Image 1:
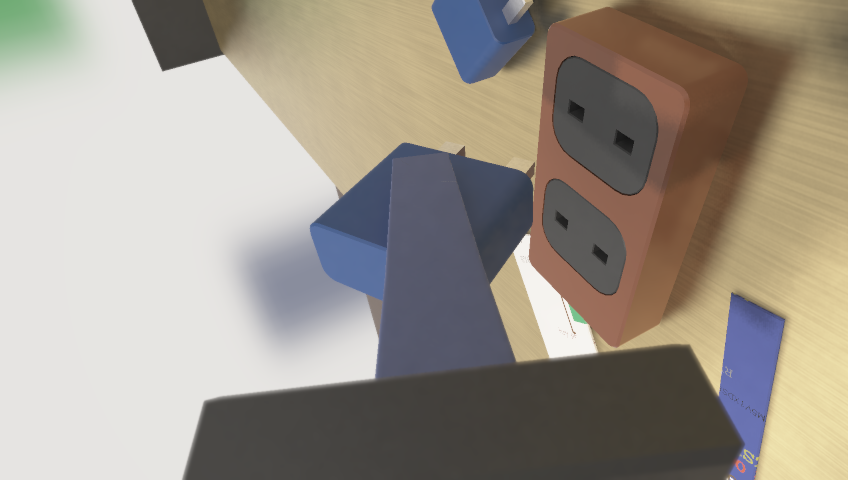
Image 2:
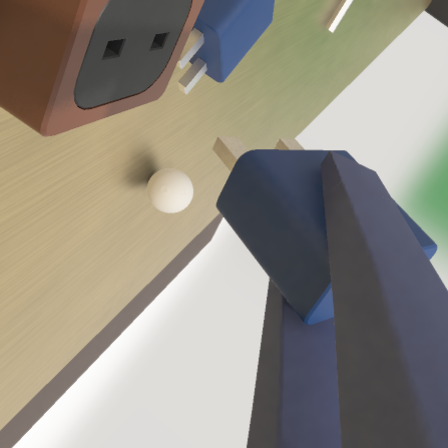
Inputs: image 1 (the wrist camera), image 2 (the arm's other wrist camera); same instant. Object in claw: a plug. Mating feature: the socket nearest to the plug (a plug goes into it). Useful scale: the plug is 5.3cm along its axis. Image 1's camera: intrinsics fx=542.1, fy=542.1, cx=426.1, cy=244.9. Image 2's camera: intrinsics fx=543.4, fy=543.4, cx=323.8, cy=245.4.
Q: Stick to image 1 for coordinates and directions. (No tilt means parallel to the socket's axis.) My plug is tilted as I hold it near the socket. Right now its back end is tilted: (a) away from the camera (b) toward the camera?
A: b
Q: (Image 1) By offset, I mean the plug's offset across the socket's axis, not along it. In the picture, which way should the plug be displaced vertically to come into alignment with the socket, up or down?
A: Down
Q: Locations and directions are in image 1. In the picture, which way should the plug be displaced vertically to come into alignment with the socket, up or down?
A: Down
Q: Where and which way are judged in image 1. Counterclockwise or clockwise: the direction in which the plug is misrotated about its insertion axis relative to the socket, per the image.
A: counterclockwise
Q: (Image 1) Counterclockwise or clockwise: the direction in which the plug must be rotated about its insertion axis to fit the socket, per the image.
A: clockwise
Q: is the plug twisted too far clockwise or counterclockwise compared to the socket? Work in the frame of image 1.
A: counterclockwise
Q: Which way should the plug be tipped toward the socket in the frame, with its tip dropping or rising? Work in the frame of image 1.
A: dropping
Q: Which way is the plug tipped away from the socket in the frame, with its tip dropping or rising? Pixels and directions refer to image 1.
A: rising
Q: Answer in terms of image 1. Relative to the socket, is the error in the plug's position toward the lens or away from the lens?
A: Toward the lens
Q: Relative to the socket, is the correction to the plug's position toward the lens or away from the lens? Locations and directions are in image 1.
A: Away from the lens
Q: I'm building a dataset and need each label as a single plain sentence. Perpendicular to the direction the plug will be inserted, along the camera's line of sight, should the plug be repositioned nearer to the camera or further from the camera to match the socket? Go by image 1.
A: It should be repositioned further from the camera.
